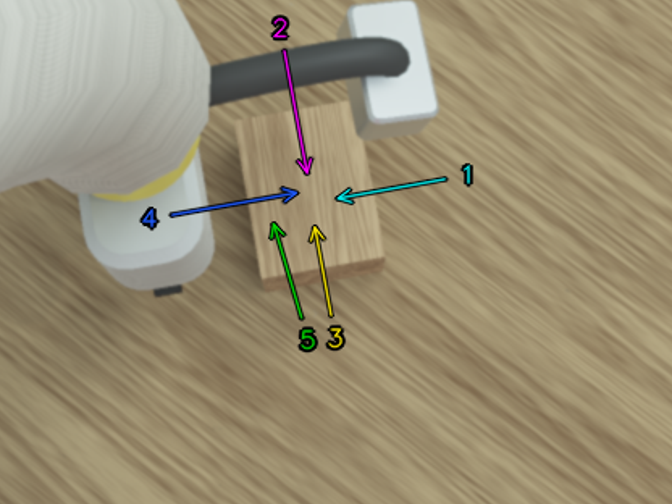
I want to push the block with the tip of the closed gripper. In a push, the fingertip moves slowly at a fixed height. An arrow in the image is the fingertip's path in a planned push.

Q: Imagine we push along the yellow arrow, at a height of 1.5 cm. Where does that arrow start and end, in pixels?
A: From [331, 315] to [314, 227]

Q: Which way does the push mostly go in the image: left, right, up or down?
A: up

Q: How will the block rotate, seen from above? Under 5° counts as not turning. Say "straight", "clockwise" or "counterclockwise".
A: straight
